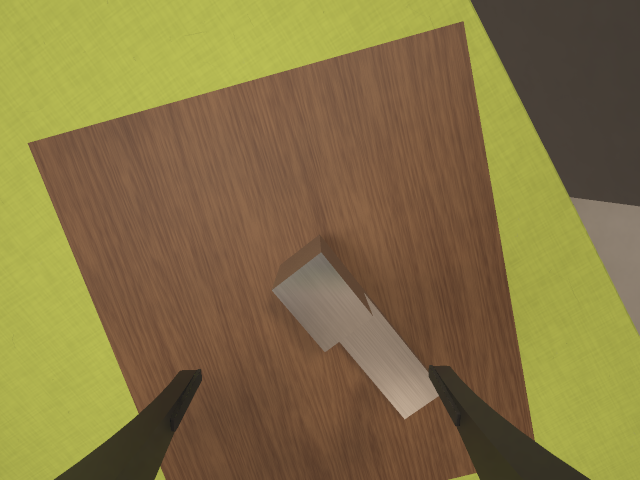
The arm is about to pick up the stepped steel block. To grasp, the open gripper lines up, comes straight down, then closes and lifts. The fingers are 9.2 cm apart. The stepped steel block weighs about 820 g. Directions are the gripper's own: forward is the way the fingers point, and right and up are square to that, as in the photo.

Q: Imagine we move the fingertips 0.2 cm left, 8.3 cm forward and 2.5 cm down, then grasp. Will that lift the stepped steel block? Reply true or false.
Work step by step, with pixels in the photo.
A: Open fingertips: (239, 338) and (384, 336)
Their height above the table: 1.5 cm
Way in: clear.
Between the pads: nothing. They close 0.4 cm short of it.
Answer: false

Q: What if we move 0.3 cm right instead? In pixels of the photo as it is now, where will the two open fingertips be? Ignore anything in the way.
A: (209, 374) and (435, 370)

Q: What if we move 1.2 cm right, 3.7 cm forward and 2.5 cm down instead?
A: (249, 378) and (427, 375)

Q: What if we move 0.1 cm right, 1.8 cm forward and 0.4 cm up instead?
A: (215, 343) and (419, 340)

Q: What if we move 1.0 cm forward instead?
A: (208, 361) and (421, 358)
